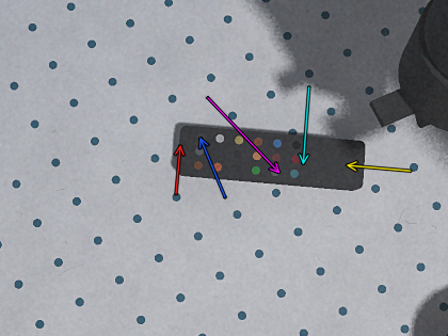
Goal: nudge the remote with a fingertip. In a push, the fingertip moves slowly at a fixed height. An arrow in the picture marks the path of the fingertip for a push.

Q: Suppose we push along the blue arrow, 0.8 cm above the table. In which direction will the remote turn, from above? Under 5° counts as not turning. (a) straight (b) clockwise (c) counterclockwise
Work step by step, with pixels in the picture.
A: The push goes from [225, 197] to [200, 138].
In the picture, it goes mostly up.
The center of mass is at [270, 158].
The push's line passes left of the center of mass.
Pushing up, left of the center of mass, turns it clockwise.
Answer: b
